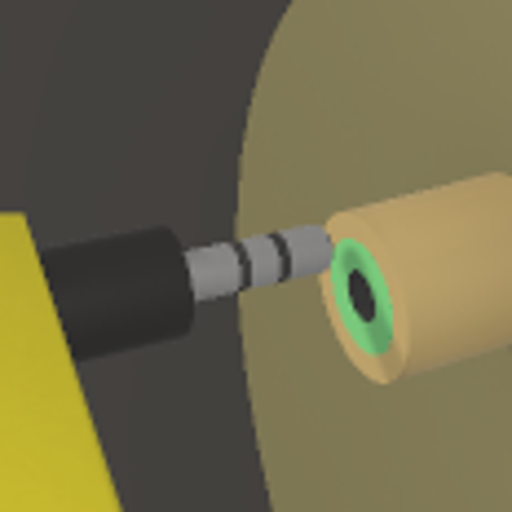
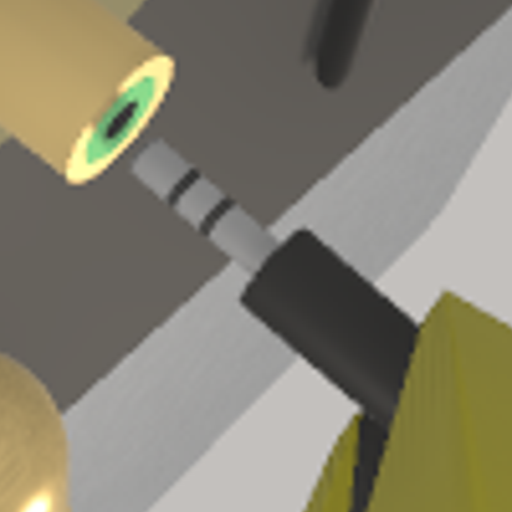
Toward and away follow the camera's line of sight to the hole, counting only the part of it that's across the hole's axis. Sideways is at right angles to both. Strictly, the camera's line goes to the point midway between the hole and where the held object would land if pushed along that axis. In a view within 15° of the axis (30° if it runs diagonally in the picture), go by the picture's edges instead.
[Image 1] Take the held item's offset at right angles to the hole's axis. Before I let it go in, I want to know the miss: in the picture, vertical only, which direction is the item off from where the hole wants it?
Up
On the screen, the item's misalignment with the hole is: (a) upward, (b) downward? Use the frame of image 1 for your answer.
(a) upward
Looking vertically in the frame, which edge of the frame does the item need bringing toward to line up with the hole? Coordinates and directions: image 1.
The bottom edge
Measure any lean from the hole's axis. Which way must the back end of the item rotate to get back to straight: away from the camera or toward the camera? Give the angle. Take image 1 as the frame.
Away from the camera, 2°
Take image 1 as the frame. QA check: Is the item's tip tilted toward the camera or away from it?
The tip is tilted 2° away from the camera.
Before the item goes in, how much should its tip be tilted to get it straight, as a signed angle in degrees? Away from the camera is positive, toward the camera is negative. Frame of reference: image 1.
-2°
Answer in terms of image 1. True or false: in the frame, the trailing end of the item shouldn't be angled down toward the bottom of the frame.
False
